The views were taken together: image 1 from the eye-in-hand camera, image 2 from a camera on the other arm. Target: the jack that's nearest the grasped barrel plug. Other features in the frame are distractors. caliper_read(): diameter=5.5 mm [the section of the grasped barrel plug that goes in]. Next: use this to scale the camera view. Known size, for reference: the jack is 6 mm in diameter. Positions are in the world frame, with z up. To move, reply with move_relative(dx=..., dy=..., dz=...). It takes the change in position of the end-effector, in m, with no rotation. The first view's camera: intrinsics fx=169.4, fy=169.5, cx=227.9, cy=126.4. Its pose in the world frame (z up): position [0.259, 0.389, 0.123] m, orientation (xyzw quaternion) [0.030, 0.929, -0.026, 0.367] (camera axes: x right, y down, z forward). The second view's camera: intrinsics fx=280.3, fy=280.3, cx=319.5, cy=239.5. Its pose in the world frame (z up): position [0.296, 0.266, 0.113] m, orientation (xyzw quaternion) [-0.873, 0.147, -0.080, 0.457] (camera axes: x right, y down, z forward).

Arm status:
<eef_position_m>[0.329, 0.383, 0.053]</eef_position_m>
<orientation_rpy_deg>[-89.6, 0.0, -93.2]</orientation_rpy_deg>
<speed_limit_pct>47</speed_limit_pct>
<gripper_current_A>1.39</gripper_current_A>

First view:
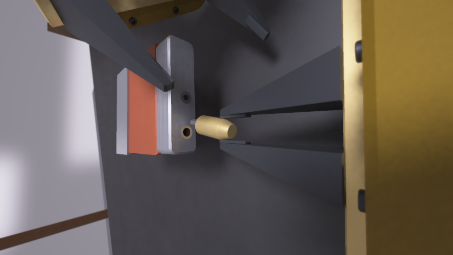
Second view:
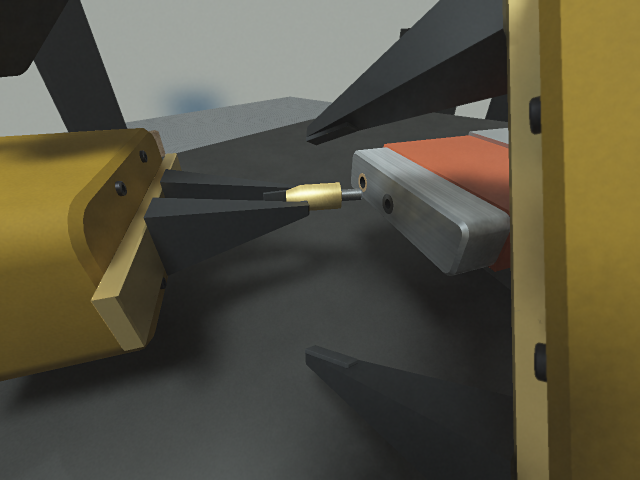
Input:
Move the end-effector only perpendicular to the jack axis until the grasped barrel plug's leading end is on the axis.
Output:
move_relative(dx=0.000, dy=0.006, dz=0.003)

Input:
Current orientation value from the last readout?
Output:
[-89.6, 0.0, -93.2]
